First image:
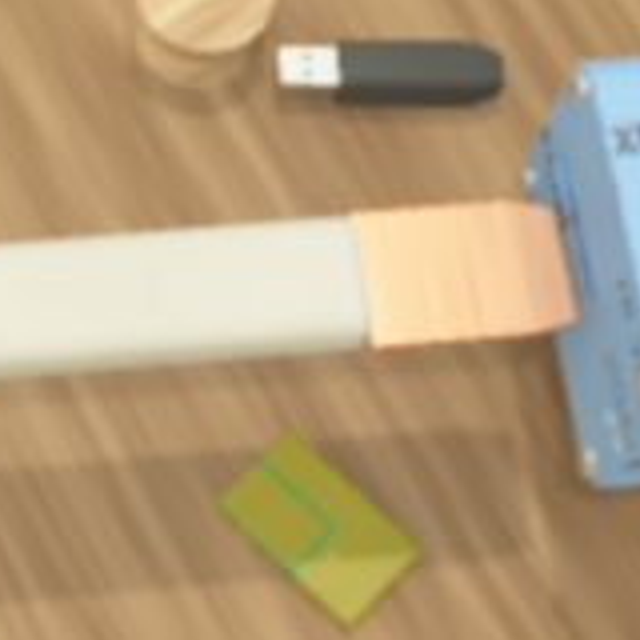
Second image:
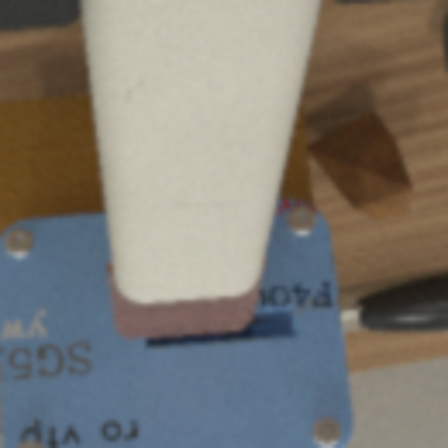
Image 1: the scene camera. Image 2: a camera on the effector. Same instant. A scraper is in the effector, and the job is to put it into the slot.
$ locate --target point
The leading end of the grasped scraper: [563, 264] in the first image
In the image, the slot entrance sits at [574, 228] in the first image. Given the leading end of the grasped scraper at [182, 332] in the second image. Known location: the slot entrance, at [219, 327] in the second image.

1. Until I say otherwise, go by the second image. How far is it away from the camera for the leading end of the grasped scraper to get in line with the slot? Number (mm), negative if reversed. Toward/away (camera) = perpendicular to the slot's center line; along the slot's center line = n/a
3.0

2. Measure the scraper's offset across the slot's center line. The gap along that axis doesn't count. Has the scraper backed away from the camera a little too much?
No

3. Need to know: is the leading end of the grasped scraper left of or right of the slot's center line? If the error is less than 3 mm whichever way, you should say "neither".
Left

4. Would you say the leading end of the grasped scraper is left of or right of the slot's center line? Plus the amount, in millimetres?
6.8 mm left
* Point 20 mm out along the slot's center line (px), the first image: [464, 237]
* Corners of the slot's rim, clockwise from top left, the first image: [561, 151], [594, 296], [587, 306], [555, 162]
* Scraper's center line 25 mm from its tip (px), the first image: [424, 276]
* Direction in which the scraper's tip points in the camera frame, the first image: [1.00, -0.08, 0.05]
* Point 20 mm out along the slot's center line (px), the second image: [225, 292]
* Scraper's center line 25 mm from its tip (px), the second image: [184, 287]
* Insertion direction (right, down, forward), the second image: [0.02, 0.24, 0.97]
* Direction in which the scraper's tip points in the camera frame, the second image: [0.02, 0.24, 0.97]
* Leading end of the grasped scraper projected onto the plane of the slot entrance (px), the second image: [182, 338]
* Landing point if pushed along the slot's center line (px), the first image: [585, 262]
